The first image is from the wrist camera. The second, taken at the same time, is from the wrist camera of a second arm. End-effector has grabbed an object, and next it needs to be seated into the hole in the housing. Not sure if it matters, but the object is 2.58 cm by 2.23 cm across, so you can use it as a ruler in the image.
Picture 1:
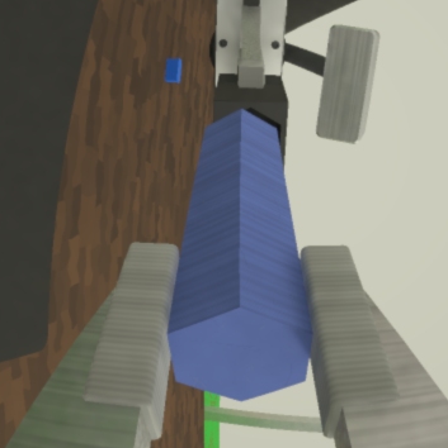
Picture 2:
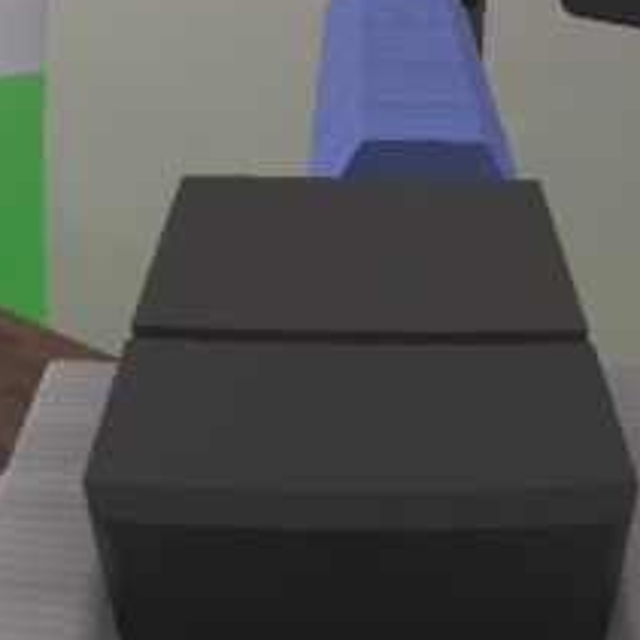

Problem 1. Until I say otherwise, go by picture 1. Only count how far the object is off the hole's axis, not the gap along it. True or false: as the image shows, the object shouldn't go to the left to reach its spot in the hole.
True
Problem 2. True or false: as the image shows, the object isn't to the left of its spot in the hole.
False
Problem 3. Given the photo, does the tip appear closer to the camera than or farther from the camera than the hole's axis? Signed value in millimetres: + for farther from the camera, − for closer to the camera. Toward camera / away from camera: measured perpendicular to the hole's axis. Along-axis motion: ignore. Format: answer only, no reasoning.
-6.7
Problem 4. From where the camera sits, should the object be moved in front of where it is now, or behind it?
behind
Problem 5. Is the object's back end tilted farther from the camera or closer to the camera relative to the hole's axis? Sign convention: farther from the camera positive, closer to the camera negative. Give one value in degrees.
1
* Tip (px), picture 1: (240, 146)
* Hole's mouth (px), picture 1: (249, 140)
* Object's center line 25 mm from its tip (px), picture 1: (240, 185)
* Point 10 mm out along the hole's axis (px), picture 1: (249, 151)
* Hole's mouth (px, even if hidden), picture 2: (360, 310)
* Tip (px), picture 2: (420, 233)
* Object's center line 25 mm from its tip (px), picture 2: (409, 140)
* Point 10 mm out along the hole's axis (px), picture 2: (360, 254)
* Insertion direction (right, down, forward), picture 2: [0.11, 0.39, -0.91]
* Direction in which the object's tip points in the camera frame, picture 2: [0.12, 0.39, -0.91]
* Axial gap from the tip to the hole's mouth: 20.2 mm
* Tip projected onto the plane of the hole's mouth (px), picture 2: (430, 339)
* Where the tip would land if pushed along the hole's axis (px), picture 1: (241, 123)
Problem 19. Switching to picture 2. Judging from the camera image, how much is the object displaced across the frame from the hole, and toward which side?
6.4 mm toward the right
